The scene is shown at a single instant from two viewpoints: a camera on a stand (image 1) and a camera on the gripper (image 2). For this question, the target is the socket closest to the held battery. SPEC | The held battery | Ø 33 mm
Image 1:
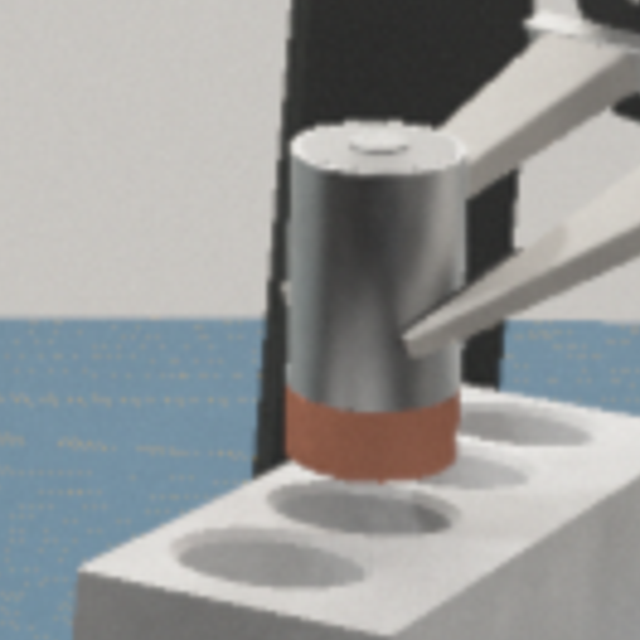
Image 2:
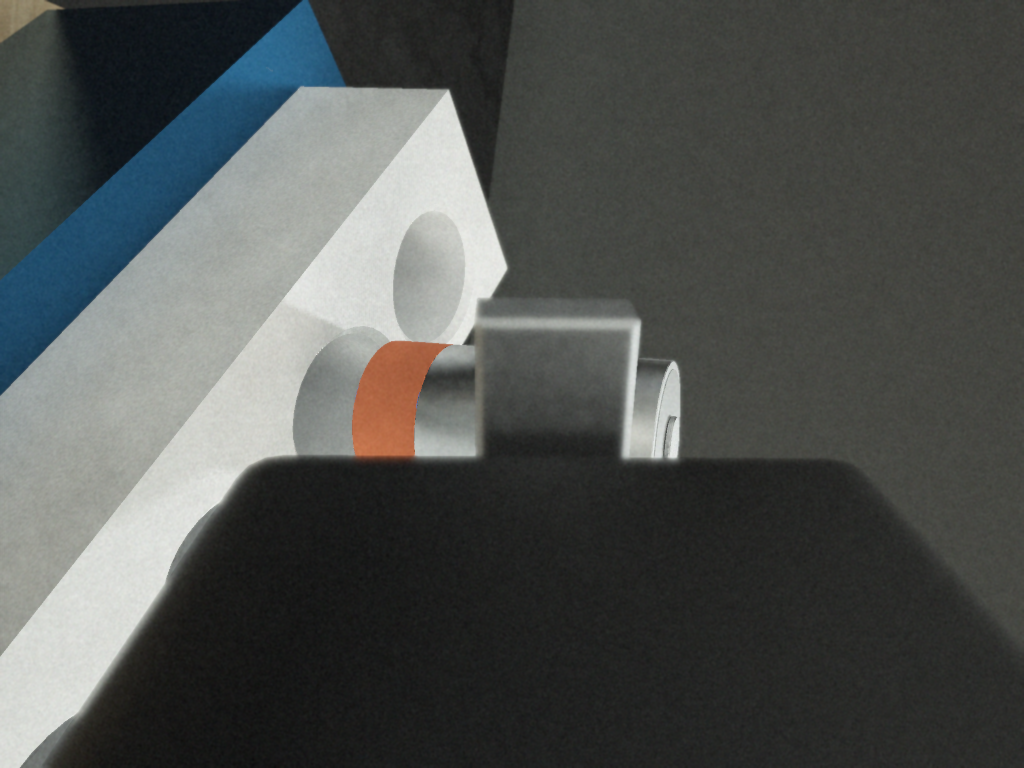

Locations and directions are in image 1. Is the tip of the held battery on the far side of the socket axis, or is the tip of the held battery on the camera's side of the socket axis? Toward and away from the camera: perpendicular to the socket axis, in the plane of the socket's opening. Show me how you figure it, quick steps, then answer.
Image 1: tip at (371, 452), socket at (363, 507)
Image 2: tip at (392, 414), socket at (352, 408)
Let g be the gap along the axis, d the offset away from image 1's camera, and s the offset to the right in image 1
s ≈ 0.6 mm
In image 1 it looks 10.6 mm out along the axis: 0.96 g + 0.26 d = 10.6
In image 2 it looks -1.0 mm across the axis (down is positive): 0.99 d - 0.11 s = -1.0
Solving: g = 11.3 mm, d = -0.9 mm
Answer: camera's side

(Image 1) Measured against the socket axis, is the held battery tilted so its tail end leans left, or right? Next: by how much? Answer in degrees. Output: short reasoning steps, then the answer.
Tip at (371, 452)
50 mm back along its center line: (377, 202)
If it were straight, that would be at (394, 195)
The difference has a component of 15.3 px left
At about 5.33 px/mm, that's 15.3 / 5.33 = 2.9 mm
Its tail end leans asin(2.9 / 50) = 3° that way, so its tip points right
Answer: 3° left

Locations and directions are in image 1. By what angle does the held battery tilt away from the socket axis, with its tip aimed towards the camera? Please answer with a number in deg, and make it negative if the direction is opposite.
-7

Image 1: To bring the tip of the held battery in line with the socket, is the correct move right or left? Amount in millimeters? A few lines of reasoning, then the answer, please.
Tip at (371, 452), socket at (363, 507)
Gap along the axis ≈ 11.2 mm
Pushed straight in, it lands at (366, 509)
Its miss has a component of 3.3 px right
Scale that way ≈ 5.22 px/mm
Offset = 3.3 / 5.22 = 0.6 mm
Answer: 0.6 mm left
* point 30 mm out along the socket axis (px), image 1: (376, 355)
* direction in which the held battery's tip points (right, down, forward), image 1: [-0.01, 0.96, 0.27]
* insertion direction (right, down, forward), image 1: [-0.07, 0.99, 0.15]
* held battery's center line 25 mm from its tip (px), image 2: (495, 425)
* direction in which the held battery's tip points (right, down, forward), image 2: [-0.93, -0.08, 0.35]
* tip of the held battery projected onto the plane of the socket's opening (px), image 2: (352, 403)
